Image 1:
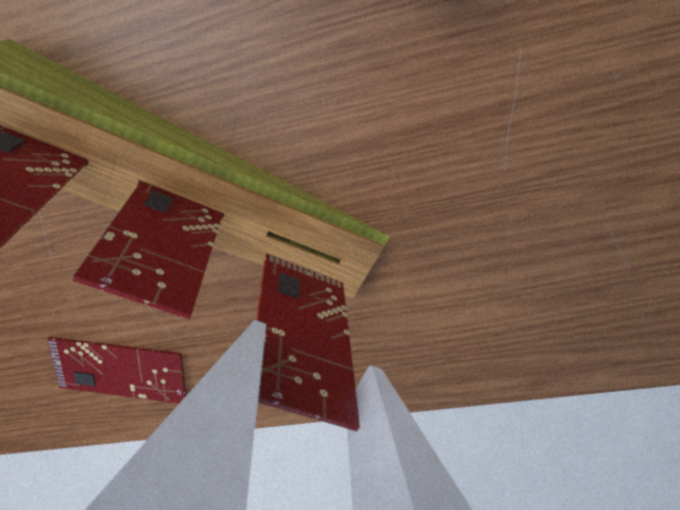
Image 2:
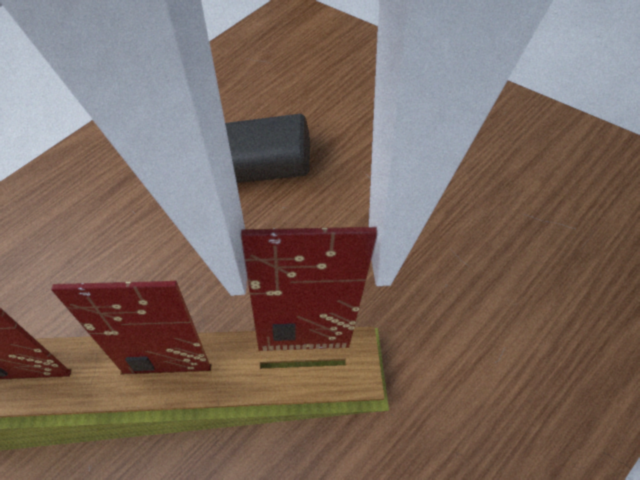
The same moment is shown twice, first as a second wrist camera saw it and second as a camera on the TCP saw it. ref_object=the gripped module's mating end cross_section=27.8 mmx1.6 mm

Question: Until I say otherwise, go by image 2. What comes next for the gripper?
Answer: It's lined up and straight, so slide it straight in.

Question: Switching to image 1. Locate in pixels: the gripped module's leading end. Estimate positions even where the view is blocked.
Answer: [304, 269]

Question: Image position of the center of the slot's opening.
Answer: [304, 248]

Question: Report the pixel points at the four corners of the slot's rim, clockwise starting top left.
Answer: [268, 231], [342, 260], [339, 265], [265, 236]

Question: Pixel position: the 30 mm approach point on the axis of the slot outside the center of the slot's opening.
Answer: [304, 298]

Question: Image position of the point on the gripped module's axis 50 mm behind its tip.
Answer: [304, 378]

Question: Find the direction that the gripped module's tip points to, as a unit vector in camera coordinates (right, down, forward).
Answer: [-0.06, -0.51, 0.86]

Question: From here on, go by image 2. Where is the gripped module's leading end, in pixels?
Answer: [304, 347]

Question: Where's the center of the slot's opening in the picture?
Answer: [303, 363]

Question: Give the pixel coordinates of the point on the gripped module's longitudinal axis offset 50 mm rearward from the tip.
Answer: [308, 260]

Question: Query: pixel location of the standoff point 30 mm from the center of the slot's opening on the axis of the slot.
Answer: [305, 325]

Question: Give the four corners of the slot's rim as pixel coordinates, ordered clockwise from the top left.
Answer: [260, 361], [345, 358], [346, 365], [260, 368]

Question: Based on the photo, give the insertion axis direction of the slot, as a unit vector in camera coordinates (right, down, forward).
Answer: [-0.05, 0.57, 0.82]

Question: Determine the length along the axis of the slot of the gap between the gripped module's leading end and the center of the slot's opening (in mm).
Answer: 13.8 mm

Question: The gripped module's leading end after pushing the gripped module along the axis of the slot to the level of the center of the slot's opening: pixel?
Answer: [303, 363]

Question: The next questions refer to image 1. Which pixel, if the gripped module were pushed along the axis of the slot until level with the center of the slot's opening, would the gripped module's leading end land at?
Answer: [304, 248]
